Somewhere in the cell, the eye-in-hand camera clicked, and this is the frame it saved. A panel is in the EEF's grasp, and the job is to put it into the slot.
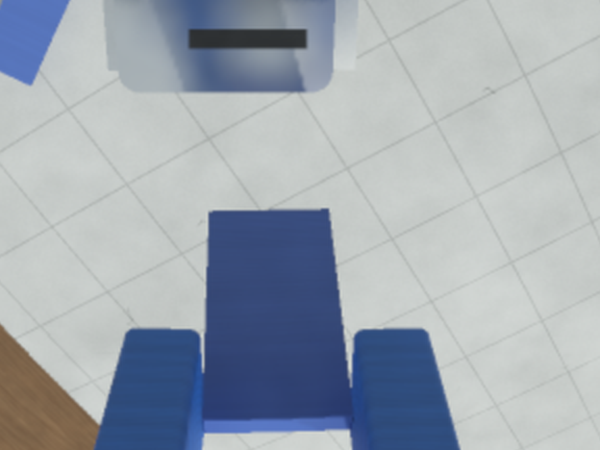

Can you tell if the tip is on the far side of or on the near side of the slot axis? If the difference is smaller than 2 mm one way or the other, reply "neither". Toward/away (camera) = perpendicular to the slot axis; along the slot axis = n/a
far side
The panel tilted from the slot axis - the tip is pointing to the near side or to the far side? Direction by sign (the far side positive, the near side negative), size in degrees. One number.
-9.2
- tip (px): (269, 216)
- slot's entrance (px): (247, 39)
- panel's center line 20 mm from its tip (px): (272, 296)
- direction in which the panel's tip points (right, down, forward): [-0.04, -0.63, 0.78]
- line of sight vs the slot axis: 20.8°
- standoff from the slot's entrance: 1.8 cm
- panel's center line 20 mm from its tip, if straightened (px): (270, 282)
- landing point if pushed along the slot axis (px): (268, 168)
